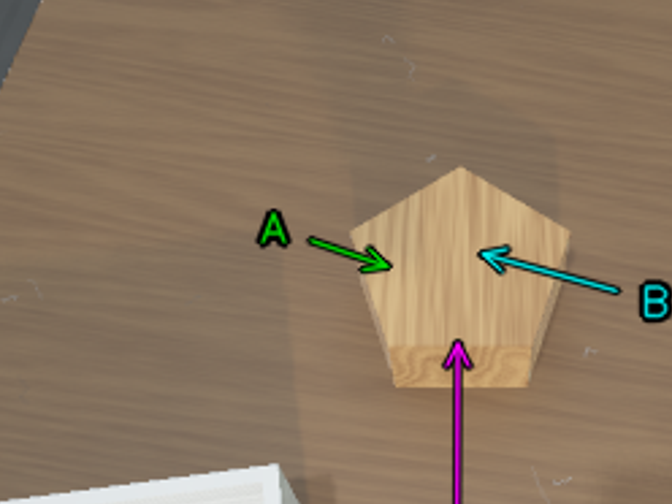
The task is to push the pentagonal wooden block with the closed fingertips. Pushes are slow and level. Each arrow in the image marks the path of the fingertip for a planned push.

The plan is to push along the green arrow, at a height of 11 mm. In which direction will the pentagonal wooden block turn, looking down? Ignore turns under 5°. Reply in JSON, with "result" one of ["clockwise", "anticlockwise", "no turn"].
{"result": "no turn"}
